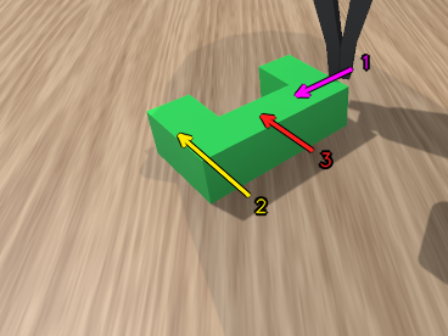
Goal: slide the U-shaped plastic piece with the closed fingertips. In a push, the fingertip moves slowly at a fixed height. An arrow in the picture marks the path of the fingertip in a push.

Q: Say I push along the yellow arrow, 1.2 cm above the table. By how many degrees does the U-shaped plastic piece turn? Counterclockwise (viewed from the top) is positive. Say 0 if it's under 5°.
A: -38
